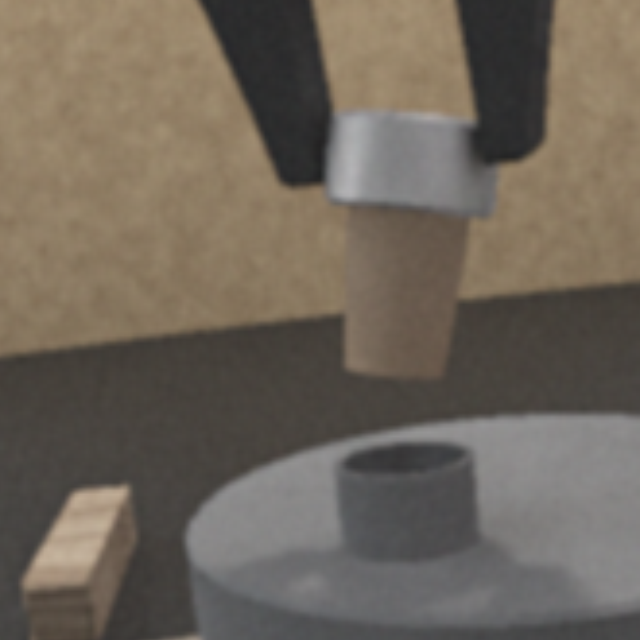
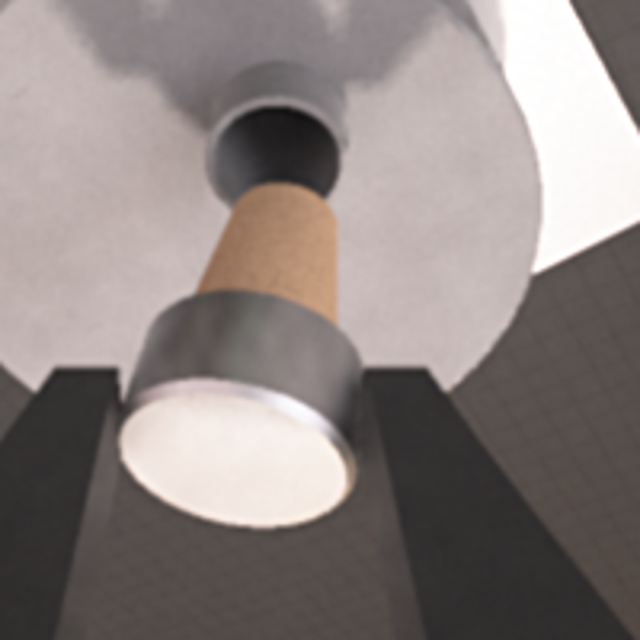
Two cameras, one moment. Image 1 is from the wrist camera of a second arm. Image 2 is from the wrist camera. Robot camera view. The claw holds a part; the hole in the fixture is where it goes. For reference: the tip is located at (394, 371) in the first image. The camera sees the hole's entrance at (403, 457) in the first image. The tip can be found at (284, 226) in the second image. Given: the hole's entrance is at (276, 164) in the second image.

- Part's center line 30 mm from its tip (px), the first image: (411, 181)
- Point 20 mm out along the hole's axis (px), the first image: (392, 333)
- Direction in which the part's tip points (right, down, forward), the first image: [-0.09, 0.98, 0.18]
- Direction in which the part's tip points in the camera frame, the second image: [0.17, -0.68, 0.72]
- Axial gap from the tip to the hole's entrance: 13.5 mm
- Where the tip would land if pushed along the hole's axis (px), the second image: (285, 179)
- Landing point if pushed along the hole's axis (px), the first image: (401, 453)

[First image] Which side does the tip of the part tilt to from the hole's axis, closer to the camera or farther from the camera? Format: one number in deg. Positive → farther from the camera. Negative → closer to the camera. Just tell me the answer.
-5

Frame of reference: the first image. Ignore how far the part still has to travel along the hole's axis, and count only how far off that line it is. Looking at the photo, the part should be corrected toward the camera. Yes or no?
Yes

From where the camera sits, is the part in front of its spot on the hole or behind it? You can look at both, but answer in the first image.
behind

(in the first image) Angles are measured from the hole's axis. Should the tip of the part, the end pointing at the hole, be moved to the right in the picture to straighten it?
Yes

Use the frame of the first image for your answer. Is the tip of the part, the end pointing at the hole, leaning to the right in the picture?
No

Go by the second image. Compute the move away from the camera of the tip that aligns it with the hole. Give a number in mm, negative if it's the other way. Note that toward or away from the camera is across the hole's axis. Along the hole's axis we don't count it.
-2.6
